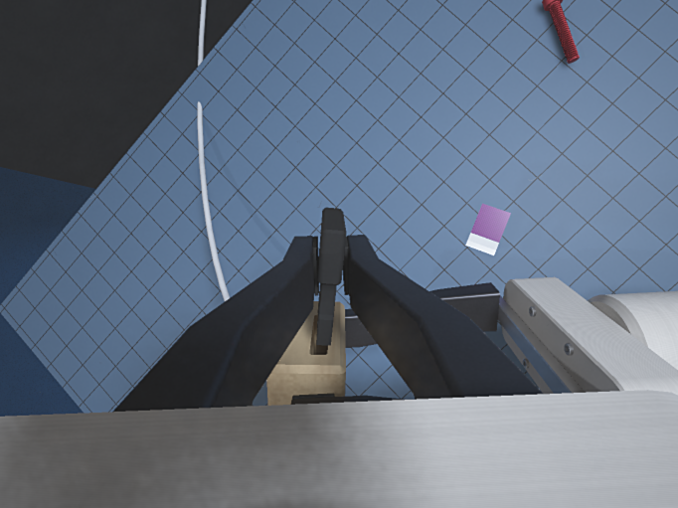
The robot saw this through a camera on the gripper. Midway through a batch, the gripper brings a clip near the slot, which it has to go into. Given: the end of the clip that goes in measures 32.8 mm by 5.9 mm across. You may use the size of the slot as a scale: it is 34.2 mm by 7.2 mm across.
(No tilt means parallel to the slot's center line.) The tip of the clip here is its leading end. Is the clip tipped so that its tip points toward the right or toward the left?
Its tip points toward the left.
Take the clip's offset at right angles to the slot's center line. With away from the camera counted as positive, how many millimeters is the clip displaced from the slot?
-2 mm
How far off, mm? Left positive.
-1 mm
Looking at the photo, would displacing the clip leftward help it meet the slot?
Yes
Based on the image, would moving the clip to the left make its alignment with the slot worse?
No
